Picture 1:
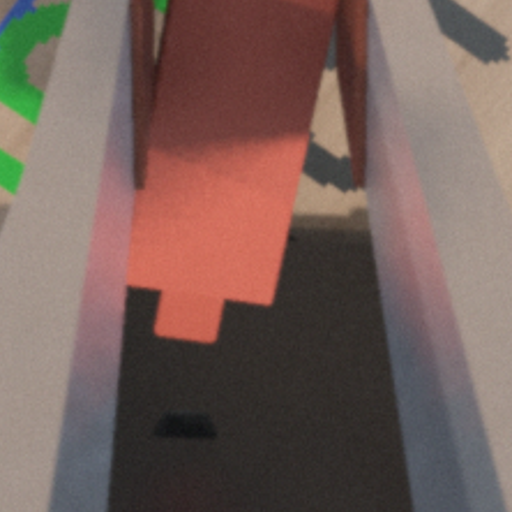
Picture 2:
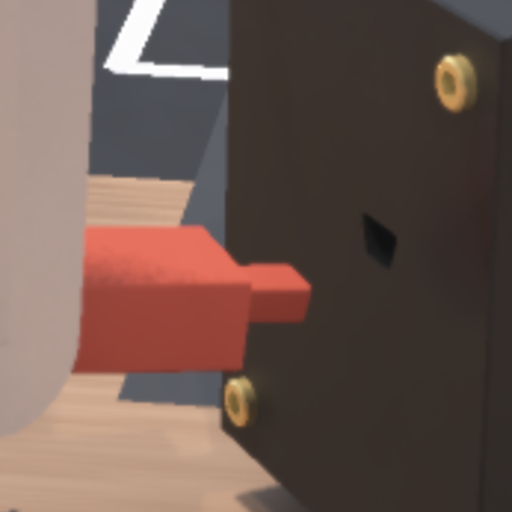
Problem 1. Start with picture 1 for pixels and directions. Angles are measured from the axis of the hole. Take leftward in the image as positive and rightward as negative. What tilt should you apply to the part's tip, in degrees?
-8°

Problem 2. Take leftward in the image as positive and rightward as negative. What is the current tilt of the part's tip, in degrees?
8°

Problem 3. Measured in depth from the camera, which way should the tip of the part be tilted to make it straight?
Toward the camera

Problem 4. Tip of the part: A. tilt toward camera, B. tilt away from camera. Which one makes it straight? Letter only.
A

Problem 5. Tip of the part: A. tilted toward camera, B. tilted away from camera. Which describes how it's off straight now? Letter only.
B

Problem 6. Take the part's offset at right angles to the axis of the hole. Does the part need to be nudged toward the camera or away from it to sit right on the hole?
Toward it
